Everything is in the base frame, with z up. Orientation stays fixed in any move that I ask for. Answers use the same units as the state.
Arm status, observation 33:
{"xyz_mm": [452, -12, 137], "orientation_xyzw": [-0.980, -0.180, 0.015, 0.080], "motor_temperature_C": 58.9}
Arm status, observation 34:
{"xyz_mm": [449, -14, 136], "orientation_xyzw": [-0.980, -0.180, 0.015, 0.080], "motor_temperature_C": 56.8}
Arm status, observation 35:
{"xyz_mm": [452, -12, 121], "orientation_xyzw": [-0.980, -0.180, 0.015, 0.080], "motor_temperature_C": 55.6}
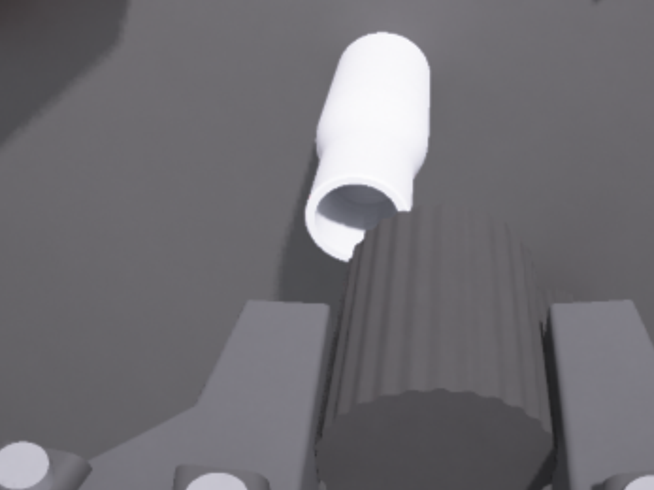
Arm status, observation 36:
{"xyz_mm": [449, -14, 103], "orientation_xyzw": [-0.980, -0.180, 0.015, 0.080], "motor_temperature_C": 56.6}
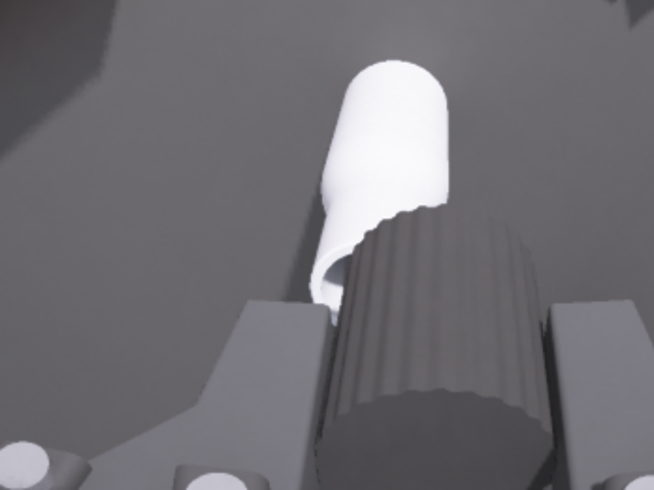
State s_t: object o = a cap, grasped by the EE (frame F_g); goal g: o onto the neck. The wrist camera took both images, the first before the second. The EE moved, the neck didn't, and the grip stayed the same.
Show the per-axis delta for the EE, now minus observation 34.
[0, 0, -33]
